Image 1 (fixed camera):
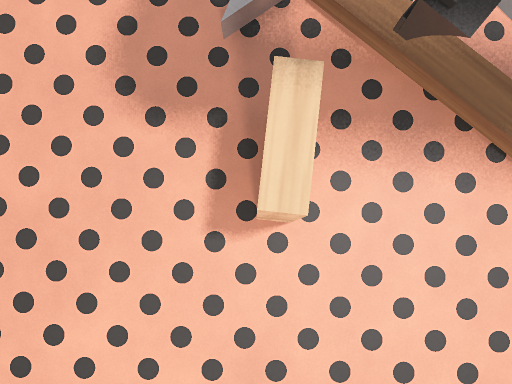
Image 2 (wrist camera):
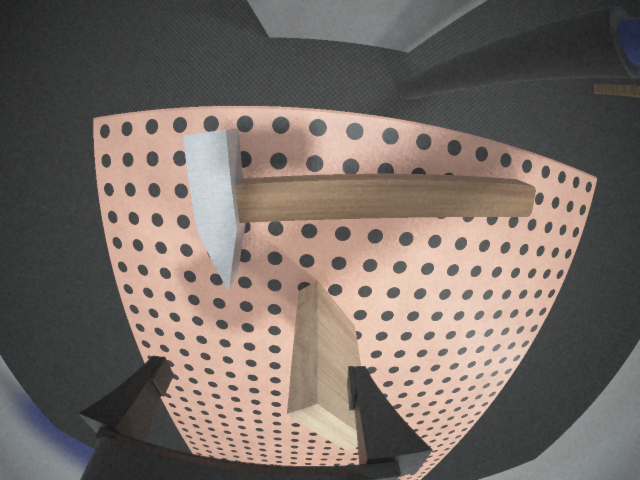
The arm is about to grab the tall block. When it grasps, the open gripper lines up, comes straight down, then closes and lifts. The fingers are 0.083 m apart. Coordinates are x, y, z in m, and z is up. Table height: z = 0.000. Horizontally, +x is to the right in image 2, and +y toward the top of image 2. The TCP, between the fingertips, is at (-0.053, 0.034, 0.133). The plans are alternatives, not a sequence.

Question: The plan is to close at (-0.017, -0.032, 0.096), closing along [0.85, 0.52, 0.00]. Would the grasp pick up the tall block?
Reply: Yes.

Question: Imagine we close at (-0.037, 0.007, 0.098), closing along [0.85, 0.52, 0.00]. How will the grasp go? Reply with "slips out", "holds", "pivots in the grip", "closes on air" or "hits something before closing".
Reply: closes on air

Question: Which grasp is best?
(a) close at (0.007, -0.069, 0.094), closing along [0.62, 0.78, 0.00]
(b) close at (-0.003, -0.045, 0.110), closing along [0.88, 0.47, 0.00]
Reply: (b)

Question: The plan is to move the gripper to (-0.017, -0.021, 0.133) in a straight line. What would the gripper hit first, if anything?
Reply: Nothing

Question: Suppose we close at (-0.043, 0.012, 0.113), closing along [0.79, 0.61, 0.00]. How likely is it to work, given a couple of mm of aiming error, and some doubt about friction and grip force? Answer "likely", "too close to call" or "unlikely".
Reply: unlikely

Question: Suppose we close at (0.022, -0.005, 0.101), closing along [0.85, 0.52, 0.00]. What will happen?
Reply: A finger hits the tall block on the way in.

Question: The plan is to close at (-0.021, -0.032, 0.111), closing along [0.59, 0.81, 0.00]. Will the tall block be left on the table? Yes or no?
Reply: No

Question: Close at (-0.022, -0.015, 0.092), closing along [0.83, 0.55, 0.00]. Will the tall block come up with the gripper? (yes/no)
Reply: yes

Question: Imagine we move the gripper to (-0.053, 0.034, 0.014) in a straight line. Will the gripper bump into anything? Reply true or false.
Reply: true

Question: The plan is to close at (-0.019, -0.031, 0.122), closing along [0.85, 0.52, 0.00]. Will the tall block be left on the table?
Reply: No

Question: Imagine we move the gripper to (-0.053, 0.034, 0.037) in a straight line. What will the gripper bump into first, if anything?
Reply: Nothing

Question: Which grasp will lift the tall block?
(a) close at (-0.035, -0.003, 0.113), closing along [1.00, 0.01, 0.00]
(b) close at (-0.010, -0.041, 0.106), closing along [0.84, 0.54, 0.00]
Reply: (b)

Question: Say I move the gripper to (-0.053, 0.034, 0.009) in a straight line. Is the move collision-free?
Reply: No.
